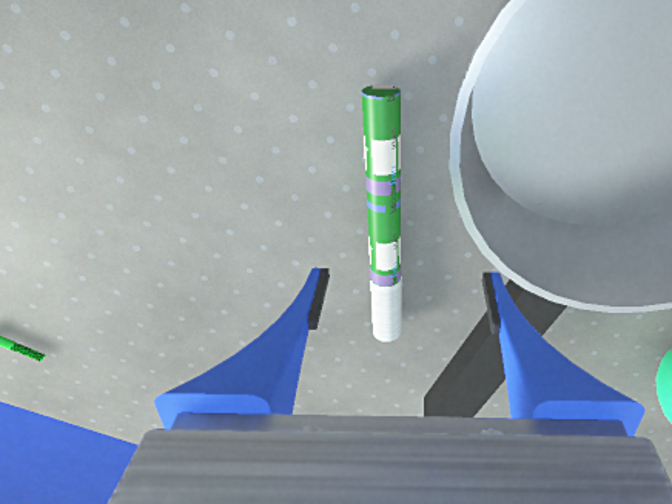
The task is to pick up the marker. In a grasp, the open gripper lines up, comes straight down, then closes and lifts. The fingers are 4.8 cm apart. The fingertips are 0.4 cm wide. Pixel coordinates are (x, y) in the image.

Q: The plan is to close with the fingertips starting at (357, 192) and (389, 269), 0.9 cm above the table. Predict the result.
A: A finger hits the marker on the way in.
